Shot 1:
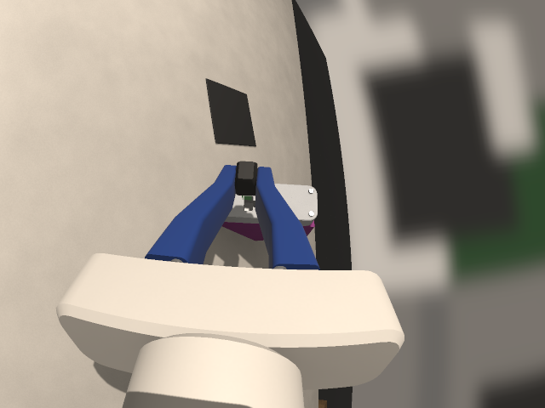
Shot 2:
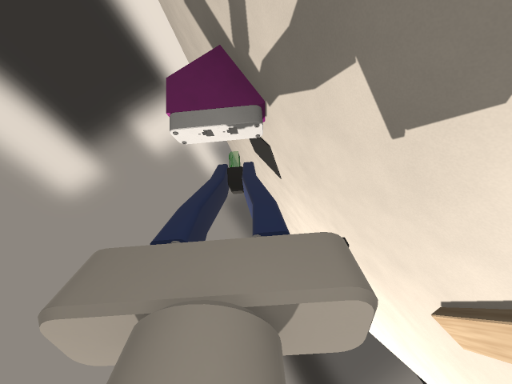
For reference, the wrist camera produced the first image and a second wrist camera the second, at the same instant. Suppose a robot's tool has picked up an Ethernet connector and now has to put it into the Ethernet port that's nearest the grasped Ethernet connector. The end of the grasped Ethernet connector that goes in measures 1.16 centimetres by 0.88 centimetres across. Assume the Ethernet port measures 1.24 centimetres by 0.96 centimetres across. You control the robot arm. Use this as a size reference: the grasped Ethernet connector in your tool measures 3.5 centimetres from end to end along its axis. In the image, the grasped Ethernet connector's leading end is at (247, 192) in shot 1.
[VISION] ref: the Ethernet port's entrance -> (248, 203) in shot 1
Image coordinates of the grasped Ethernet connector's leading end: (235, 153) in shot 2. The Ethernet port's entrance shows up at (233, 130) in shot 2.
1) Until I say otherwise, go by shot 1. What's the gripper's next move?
It's lined up and straight, so slide it straight in.
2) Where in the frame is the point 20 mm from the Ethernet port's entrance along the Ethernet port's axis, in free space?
(247, 193)
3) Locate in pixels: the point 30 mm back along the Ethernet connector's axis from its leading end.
(246, 173)
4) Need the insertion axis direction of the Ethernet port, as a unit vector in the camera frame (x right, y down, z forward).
[-0.06, 0.35, 0.93]
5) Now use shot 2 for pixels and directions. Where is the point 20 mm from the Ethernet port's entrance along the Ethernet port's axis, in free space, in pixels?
(234, 151)
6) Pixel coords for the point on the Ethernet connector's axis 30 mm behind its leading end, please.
(237, 186)
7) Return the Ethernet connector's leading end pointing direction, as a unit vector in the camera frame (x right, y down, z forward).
[-0.08, -0.98, 0.19]
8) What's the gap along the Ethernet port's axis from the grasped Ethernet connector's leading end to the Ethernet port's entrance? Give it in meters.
0.0219 m
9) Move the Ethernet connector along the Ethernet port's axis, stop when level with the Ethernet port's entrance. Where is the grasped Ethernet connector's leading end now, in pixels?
(233, 130)
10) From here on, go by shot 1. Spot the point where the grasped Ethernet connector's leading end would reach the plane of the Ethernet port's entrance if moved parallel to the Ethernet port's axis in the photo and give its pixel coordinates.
(248, 203)
